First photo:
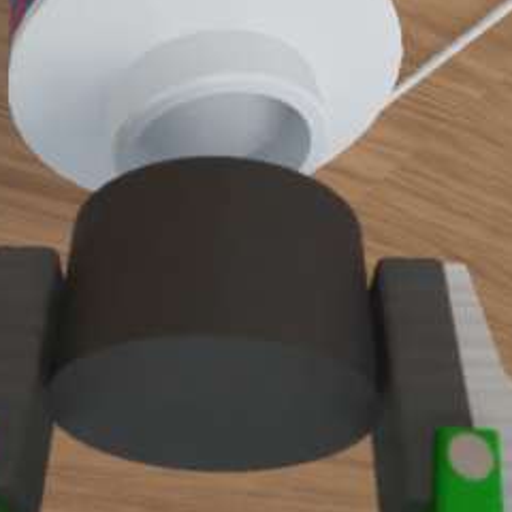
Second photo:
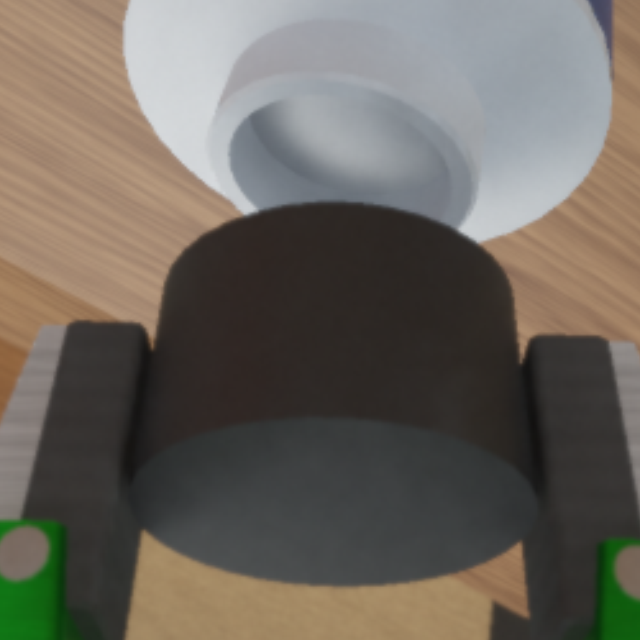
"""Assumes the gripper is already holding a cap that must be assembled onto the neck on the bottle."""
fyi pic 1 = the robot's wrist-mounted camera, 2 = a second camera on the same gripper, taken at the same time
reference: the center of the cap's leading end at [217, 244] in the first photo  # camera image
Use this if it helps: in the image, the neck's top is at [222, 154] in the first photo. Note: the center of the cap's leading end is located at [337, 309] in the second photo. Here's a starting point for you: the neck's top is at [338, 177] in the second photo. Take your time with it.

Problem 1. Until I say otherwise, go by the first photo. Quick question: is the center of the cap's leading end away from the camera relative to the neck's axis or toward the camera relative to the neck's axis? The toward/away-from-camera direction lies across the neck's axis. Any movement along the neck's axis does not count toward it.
Toward

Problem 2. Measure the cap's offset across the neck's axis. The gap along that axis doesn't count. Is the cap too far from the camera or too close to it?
Too close to the camera, by 3 mm.

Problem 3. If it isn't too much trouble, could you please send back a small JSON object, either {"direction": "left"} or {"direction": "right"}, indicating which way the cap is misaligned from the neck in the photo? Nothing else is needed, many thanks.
{"direction": "left"}

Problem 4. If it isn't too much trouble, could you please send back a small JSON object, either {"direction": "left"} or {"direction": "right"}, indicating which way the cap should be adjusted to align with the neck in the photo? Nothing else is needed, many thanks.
{"direction": "right"}
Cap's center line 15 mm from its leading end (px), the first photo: [214, 345]
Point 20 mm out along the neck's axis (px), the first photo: [243, 265]
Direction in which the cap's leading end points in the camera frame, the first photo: [0.03, -0.73, 0.69]
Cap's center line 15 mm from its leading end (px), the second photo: [334, 432]
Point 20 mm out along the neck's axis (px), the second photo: [304, 310]
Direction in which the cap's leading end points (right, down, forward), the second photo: [0.03, -0.73, 0.69]
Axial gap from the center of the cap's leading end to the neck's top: 18 mm
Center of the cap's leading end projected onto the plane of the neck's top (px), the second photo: [364, 194]
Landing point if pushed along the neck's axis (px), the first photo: [200, 146]
